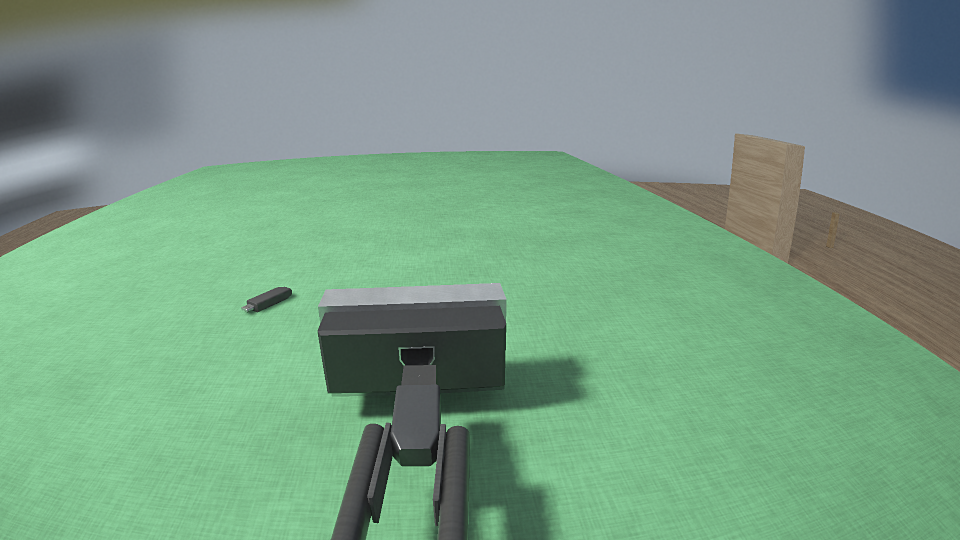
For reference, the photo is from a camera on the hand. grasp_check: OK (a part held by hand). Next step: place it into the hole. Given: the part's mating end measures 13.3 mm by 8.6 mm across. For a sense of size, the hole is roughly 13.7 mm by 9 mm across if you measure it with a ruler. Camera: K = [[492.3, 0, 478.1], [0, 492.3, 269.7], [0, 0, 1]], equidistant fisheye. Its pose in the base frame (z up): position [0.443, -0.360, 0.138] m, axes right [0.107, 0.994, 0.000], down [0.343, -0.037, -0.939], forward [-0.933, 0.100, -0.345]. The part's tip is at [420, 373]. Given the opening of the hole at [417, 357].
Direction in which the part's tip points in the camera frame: [-0.07, -0.35, 0.94]
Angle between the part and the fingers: 4°
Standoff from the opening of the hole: 7.4 mm
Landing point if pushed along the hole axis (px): [420, 364]
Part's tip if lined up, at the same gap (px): [417, 366]
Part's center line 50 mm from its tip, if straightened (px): [421, 453]
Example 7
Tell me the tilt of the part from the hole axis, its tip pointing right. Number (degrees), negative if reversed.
2
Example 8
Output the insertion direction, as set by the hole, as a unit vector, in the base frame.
[-1.00, 0.00, 0.00]
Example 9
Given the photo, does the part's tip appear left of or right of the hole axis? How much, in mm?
Right, 1.4 mm
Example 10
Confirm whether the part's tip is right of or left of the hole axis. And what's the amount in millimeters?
Right, 1.4 mm
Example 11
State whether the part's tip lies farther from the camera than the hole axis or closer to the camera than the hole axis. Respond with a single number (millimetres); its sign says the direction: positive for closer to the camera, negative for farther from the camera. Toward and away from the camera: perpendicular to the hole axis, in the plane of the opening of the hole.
-3.5
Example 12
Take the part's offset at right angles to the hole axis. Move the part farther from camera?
No
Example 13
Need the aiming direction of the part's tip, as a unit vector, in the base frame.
[-1.00, 0.04, 0.00]
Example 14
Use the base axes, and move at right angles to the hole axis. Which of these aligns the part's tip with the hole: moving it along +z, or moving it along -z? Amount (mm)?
+z, 3.6 mm
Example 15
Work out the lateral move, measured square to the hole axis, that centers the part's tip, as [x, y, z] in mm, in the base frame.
[0.0, -1.2, 3.6]
